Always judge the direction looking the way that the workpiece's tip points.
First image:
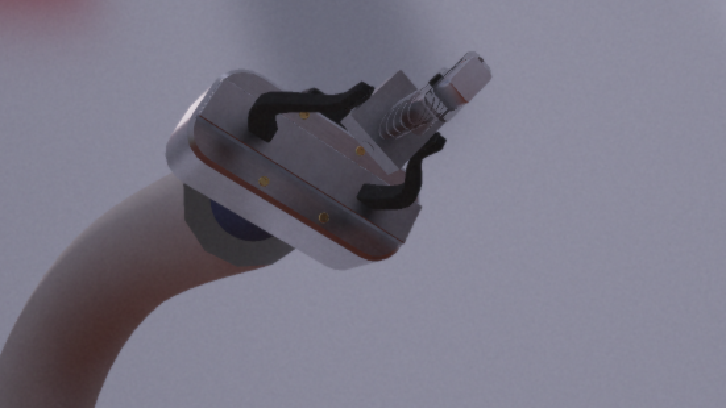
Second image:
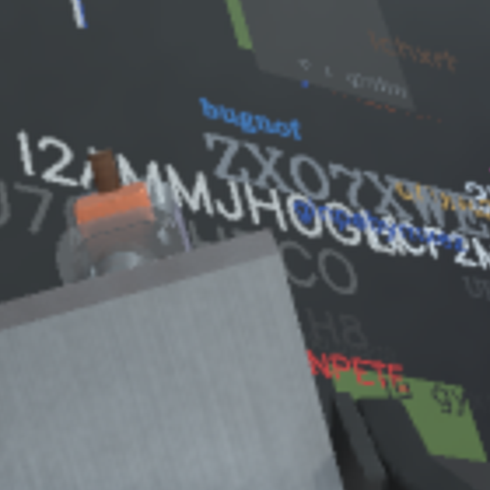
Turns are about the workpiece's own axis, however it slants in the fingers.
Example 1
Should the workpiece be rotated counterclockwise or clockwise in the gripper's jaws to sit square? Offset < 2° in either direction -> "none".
clockwise
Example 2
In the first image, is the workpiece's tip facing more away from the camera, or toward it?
toward
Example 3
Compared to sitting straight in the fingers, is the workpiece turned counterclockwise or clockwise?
counterclockwise
